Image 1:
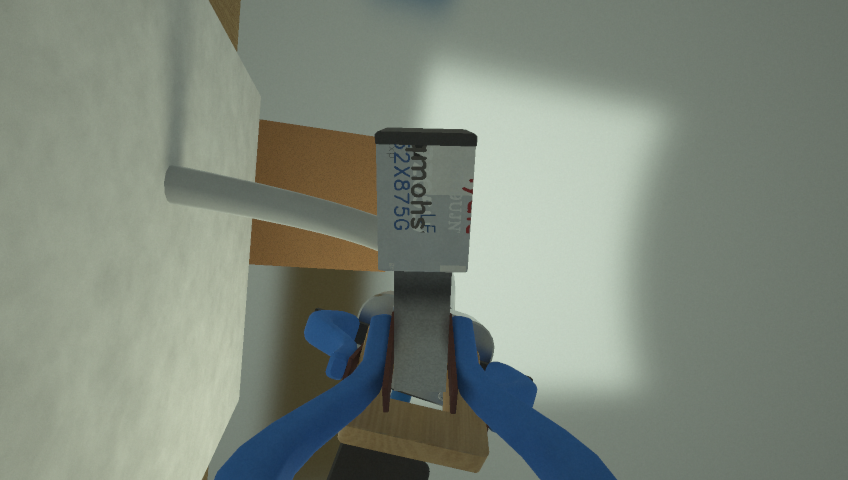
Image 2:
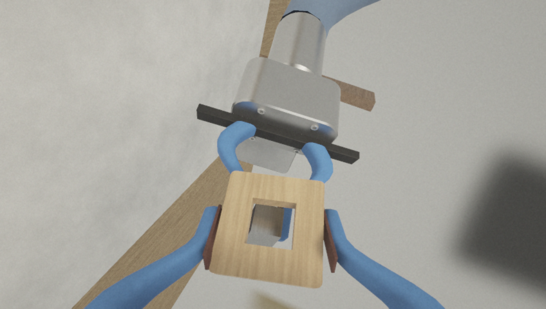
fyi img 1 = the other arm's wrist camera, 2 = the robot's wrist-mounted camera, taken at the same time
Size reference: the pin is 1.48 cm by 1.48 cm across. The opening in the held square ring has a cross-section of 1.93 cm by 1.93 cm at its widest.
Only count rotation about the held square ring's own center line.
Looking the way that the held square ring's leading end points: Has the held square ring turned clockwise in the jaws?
Yes
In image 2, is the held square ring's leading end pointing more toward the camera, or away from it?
Away
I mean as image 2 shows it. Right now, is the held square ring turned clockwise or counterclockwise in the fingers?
Clockwise
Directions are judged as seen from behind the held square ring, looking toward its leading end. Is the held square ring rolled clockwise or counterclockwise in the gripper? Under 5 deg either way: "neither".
Clockwise
